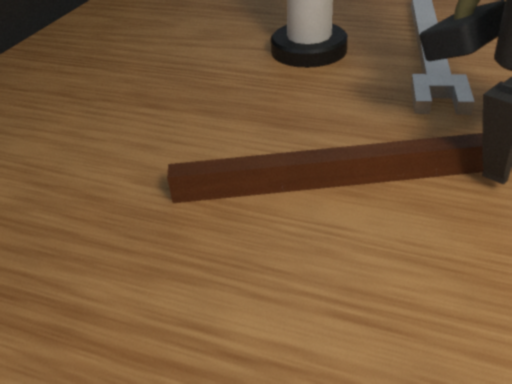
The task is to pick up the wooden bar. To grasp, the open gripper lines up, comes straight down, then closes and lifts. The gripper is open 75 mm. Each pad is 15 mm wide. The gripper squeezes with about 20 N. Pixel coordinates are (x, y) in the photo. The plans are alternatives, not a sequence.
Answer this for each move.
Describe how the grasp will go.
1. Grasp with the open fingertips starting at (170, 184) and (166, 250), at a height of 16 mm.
A finger hits the wooden bar on the way in.
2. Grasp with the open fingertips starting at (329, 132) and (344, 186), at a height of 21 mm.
It's held firmly, and lifts cleanly.
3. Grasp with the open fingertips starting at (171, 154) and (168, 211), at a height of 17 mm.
It's held firmly, and lifts cleanly.
